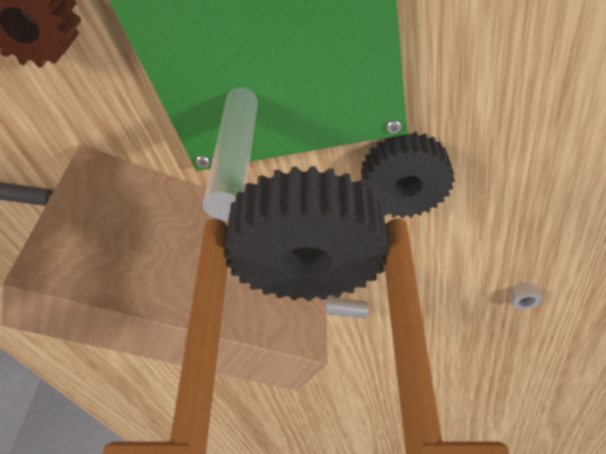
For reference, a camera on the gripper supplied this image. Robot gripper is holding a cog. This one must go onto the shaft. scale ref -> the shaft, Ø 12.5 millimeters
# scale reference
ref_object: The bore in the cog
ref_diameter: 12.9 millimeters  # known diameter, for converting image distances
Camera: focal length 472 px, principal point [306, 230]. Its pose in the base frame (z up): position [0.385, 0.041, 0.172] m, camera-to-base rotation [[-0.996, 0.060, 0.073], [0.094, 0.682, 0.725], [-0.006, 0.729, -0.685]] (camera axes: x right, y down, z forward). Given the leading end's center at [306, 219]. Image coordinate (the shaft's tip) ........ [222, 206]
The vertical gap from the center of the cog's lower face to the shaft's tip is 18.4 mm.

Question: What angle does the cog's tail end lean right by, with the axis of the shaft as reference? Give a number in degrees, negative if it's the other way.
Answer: 1

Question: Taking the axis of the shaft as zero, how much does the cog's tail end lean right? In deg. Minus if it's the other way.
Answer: 1

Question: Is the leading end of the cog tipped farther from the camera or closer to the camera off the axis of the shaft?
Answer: closer

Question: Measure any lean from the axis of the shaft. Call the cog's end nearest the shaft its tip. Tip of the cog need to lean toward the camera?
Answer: No

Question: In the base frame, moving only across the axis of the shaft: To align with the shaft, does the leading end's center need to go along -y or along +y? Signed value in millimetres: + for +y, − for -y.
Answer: 10.4

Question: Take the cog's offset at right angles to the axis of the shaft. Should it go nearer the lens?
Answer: No

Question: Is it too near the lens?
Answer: Yes

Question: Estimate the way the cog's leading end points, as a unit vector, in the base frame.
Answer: [0.00, -0.12, -0.99]

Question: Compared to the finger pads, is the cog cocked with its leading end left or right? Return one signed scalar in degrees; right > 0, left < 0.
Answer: 0

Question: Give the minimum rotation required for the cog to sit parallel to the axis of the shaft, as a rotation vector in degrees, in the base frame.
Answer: [7, 0, 0]

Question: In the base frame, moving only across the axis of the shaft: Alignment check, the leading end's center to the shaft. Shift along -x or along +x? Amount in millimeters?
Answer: +x, 27.4 mm

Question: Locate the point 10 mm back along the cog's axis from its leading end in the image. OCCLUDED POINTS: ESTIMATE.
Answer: [306, 250]

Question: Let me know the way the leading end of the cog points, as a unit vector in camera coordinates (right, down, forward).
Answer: [0.00, -0.80, 0.60]

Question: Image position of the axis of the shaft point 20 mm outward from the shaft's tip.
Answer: [214, 255]

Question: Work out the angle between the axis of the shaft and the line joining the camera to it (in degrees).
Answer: 45°

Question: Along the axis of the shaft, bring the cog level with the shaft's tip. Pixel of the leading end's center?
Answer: [306, 175]

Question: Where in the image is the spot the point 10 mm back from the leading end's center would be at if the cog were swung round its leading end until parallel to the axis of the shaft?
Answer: [306, 248]

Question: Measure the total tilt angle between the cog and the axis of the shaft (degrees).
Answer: 7°
